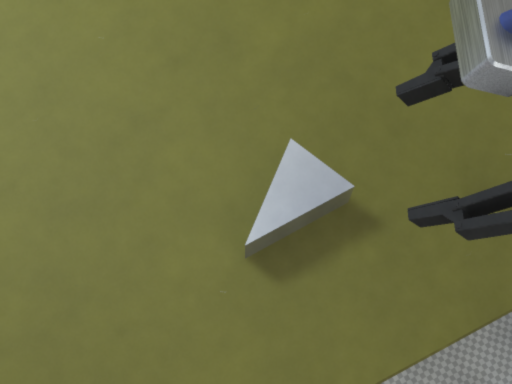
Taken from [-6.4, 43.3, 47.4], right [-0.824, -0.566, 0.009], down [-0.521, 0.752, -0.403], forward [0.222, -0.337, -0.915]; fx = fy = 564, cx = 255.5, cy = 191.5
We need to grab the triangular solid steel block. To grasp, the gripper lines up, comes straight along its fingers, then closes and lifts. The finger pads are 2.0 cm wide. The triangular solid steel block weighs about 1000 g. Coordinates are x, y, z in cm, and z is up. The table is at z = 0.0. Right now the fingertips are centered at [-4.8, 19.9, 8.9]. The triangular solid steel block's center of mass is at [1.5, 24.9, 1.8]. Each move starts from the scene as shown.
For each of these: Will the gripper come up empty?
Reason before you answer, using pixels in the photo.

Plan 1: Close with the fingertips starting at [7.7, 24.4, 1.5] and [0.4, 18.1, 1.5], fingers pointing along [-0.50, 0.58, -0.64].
Open fingertips: [242, 158] and [345, 148]
Their height above the table: 1.5 cm
Way in: clear.
The fingers overlap it by 1.4 cm from their tips.
They meet a corner or a slope.
That's too steep for friction to hold.
Answer: Yes.

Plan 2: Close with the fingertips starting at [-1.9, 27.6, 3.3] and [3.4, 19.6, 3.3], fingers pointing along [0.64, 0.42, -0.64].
Open fingertips: [315, 235] and [312, 134]
Their height above the table: 3.3 cm
Way in: clear.
The fingers overlap it by 1.7 cm from their tips.
They meet a corner or a slope.
That's too steep for friction to hold.
Answer: Yes.
